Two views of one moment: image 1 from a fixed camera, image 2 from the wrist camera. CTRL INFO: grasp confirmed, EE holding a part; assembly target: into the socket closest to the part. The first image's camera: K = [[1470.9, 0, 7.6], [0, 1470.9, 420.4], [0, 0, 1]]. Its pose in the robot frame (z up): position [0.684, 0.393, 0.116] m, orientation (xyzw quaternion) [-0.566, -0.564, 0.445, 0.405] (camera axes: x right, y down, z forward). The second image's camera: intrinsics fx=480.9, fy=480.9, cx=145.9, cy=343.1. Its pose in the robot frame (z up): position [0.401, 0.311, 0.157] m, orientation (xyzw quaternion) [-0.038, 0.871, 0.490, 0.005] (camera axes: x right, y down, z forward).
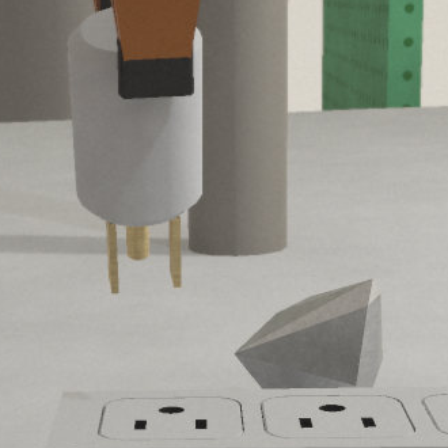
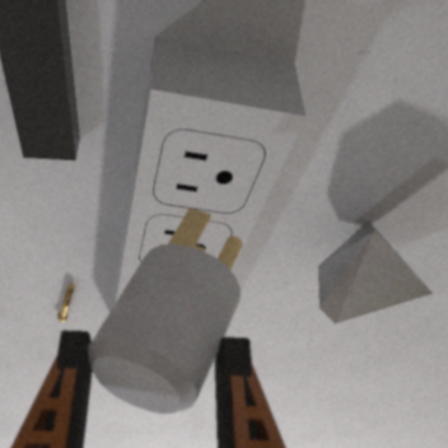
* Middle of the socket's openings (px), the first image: [171, 417]
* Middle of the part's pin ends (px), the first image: [141, 270]
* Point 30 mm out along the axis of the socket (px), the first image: [168, 278]
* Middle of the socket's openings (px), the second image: [206, 174]
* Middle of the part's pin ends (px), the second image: [215, 235]
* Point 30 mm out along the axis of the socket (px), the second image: [208, 243]
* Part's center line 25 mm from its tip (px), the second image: [182, 298]
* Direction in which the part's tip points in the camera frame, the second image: [0.41, -0.75, 0.52]
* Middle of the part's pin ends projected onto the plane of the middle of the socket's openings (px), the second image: [212, 160]
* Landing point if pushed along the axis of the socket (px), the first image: [144, 417]
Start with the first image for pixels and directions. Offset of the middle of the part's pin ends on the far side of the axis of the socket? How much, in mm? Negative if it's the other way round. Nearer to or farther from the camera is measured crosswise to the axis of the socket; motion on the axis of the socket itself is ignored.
0
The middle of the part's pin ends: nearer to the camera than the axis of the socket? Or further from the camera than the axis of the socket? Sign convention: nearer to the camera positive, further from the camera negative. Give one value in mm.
0
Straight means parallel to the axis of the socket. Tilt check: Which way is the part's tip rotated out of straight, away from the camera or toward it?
The tip is rotated 21.7° away from the camera.
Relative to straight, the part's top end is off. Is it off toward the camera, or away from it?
toward
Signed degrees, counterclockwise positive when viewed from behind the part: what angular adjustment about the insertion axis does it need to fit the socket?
-8.2
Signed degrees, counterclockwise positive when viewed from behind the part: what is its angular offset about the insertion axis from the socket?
+8.2
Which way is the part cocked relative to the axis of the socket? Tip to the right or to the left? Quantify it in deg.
0.3° right
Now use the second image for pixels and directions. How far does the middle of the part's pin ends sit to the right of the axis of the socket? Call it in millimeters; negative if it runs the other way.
2
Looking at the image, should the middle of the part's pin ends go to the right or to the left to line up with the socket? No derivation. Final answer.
Left
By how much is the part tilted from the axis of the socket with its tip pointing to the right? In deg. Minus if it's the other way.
20.8
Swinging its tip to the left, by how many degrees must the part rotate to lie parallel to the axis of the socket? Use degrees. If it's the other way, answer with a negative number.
20.8
